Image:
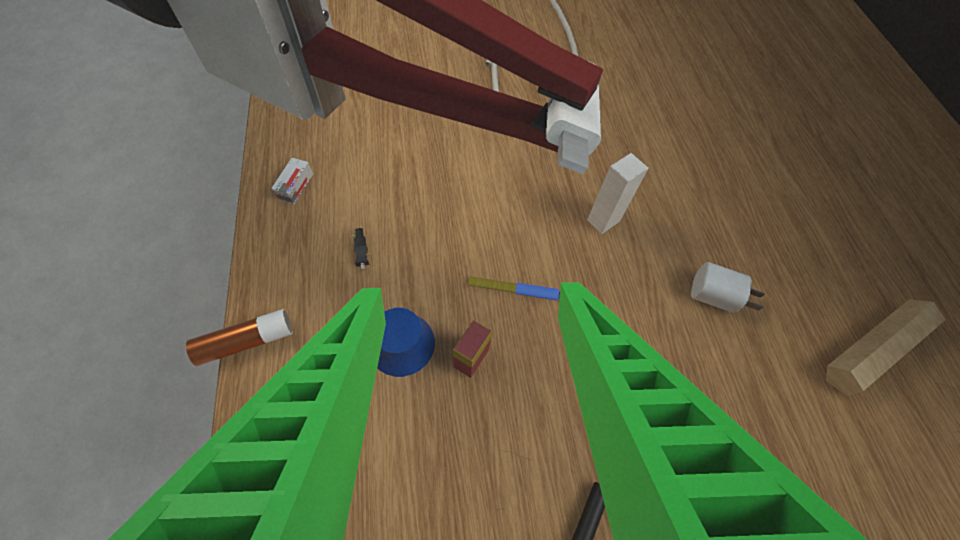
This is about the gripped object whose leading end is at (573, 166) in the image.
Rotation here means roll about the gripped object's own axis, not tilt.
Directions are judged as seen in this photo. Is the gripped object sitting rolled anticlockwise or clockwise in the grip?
clockwise
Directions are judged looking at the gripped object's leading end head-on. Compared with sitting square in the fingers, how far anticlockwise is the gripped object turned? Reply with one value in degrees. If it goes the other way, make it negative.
-17.2
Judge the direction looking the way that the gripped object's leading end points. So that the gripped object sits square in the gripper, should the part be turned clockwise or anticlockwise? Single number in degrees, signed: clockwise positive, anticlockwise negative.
17.2
